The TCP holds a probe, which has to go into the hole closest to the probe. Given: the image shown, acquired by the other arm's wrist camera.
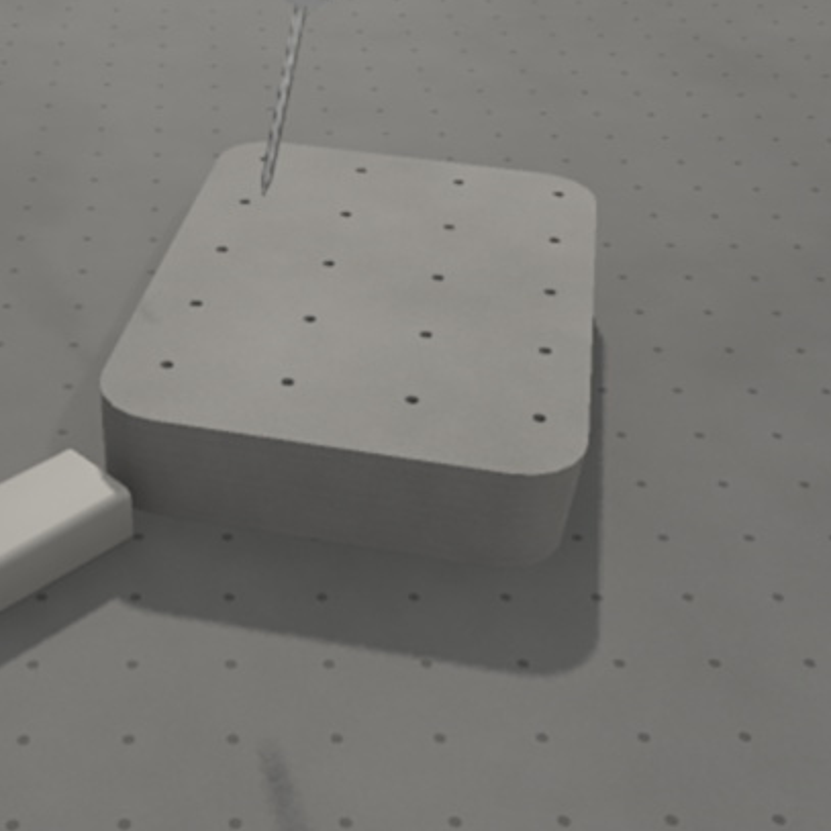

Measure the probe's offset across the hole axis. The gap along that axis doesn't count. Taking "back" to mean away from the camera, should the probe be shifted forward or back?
forward
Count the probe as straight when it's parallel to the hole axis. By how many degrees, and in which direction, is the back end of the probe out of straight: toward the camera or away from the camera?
18°, away from the camera
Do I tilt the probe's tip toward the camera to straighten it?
No.
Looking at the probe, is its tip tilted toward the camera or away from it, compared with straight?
toward
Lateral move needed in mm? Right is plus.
5.7 mm
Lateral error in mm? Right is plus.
-5.7 mm
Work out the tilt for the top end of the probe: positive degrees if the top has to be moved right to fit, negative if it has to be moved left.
-9°
